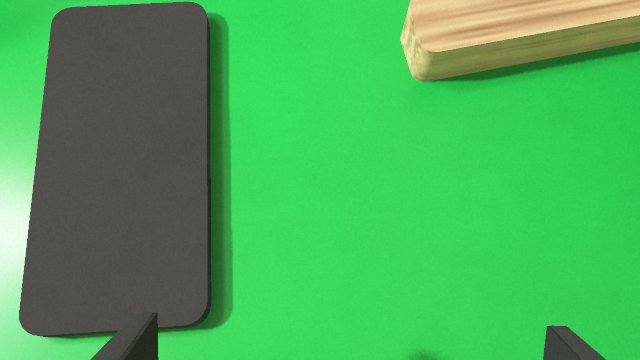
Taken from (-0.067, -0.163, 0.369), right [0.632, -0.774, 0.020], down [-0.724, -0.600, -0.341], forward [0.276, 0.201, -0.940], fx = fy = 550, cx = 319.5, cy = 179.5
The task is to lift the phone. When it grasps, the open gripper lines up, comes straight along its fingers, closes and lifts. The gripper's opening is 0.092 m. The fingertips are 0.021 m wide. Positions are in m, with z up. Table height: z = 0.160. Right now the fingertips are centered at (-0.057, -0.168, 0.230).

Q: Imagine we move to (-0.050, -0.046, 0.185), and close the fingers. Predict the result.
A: The fingers miss it, and close on air.
